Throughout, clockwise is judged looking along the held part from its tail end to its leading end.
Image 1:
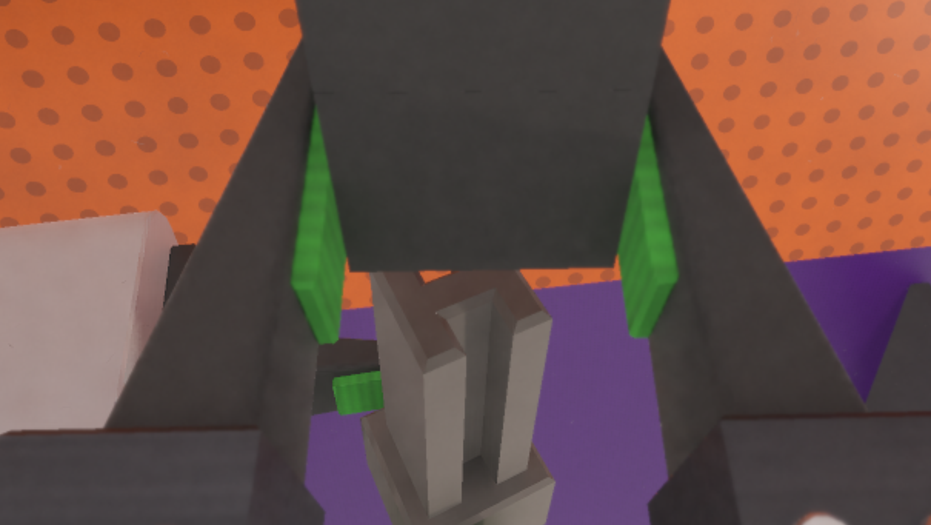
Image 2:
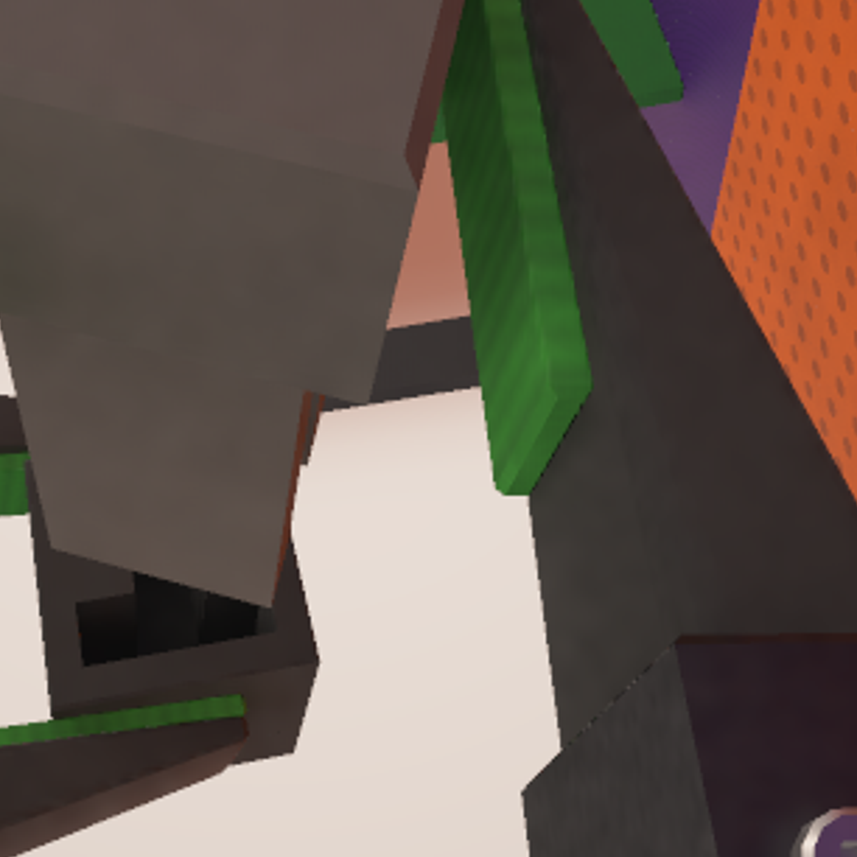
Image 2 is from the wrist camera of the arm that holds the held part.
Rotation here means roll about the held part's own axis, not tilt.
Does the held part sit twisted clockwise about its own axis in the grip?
Yes

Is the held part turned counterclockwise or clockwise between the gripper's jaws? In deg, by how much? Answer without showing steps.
16° clockwise

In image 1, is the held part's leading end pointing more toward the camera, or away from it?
Toward
